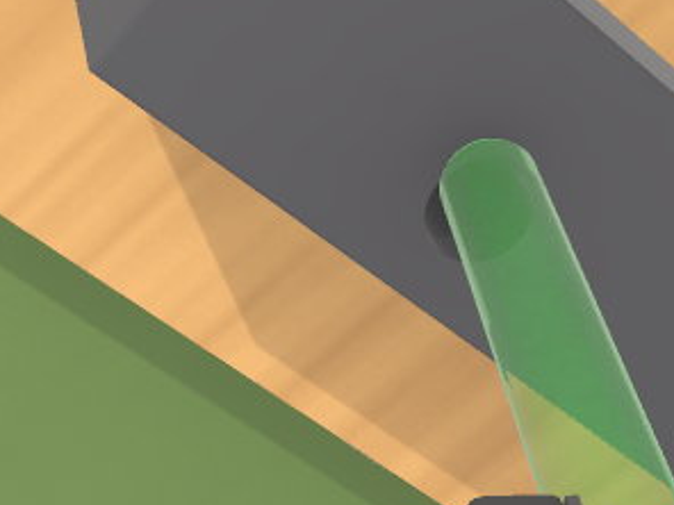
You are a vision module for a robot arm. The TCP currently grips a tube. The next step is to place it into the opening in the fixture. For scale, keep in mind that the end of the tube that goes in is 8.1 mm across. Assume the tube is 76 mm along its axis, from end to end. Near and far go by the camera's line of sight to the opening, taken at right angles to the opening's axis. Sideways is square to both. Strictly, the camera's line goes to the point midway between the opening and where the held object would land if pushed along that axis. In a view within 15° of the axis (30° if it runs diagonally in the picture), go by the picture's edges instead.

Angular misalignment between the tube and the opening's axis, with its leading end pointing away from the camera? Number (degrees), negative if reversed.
-1
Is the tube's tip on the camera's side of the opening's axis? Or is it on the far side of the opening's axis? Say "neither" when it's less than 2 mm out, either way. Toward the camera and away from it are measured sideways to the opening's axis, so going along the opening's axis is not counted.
Camera's side
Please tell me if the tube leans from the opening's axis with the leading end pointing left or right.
Right
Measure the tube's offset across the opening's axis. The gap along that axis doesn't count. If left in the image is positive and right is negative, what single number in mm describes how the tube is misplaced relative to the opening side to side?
-2 mm
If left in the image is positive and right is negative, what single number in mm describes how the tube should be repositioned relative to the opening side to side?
+2 mm
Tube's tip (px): [486, 178]
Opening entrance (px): [478, 212]
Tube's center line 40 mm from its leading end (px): [602, 479]
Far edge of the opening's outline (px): [503, 253]
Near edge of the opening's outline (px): [453, 171]
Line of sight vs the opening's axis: 31°
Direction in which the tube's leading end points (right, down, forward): [-0.06, -0.56, 0.83]
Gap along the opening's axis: 0.1 cm
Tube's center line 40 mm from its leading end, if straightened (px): [654, 446]
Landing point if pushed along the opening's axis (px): [481, 170]
